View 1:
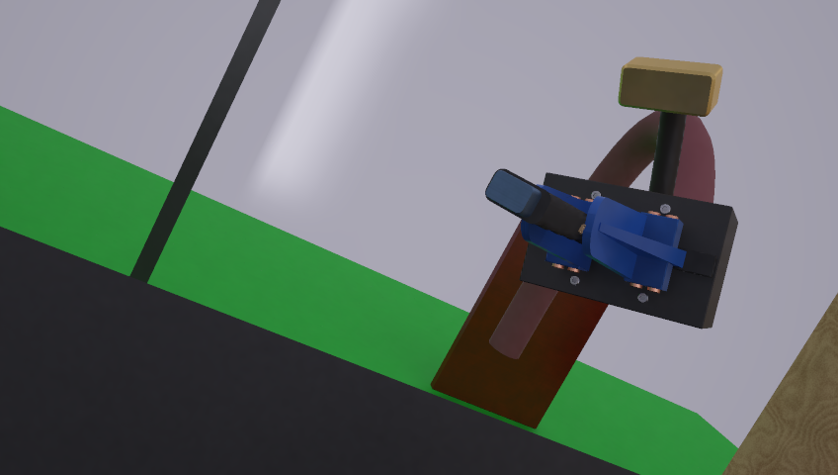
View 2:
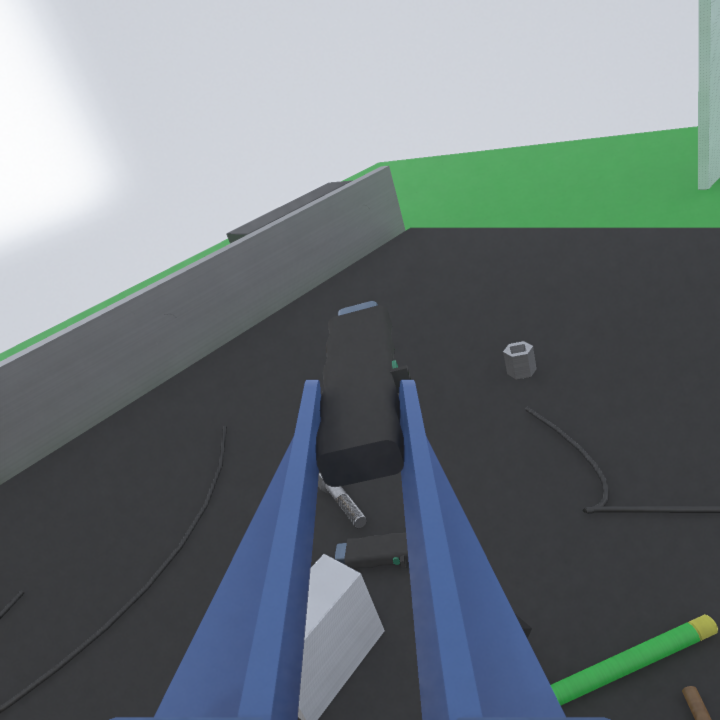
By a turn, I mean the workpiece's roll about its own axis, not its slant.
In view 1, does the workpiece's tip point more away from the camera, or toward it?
toward
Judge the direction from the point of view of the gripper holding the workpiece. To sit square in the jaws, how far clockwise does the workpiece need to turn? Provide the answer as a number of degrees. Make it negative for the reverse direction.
16
